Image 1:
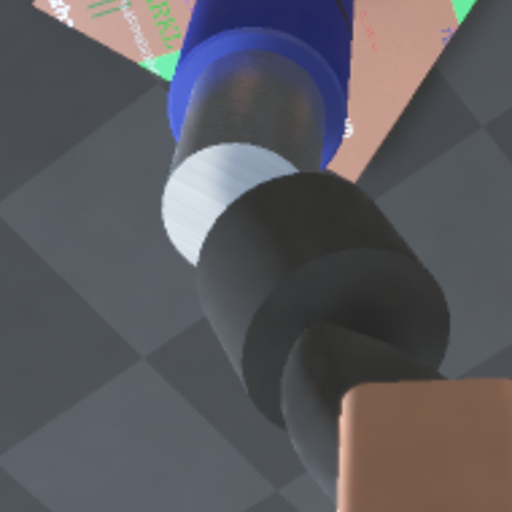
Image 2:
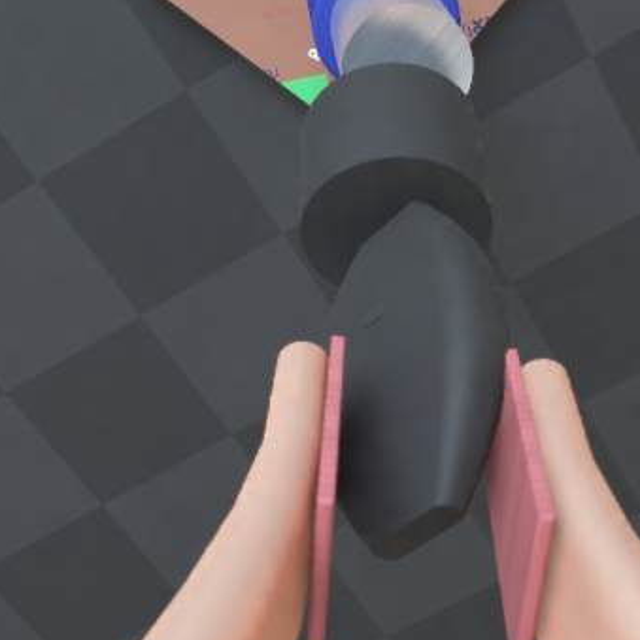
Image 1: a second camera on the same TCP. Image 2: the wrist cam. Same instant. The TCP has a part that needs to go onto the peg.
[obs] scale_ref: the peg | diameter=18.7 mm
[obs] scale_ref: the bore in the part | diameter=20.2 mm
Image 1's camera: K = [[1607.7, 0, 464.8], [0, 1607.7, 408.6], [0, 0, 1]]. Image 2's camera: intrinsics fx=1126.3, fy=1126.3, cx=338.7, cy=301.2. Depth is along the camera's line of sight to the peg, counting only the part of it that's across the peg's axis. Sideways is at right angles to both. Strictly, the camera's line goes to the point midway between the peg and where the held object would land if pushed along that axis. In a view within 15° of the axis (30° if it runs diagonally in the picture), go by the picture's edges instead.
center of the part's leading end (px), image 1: (294, 264)
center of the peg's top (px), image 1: (239, 213)
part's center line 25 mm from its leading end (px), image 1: (365, 372)
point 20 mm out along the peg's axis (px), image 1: (224, 296)
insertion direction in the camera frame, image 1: [-0.03, -0.56, 0.83]
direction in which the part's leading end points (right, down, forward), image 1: [-0.38, -0.53, 0.76]
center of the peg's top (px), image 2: (407, 70)
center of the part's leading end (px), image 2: (389, 135)
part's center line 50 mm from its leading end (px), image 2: (409, 427)
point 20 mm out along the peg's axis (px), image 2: (425, 111)
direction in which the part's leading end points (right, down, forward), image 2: [-0.01, -0.72, 0.69]
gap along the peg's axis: 8.3 mm
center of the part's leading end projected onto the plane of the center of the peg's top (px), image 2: (383, 117)
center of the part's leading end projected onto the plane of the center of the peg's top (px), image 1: (298, 231)
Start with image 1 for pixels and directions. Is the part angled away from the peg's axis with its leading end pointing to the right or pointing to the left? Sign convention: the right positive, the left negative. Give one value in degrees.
-20
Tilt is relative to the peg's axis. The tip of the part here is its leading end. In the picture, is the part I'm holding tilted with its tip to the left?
Yes
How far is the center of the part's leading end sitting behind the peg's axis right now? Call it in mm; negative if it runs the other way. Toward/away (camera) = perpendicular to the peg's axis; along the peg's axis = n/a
+1.2
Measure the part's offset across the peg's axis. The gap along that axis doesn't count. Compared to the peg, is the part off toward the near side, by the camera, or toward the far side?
Toward the far side, 1.2 mm.
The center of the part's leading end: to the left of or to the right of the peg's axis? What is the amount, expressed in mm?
right, 7.4 mm
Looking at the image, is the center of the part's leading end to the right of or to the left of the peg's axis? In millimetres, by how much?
right, 7.4 mm
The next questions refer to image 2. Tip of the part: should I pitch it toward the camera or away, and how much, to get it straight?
Away, 18°
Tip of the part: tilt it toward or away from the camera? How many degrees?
Away, 18°
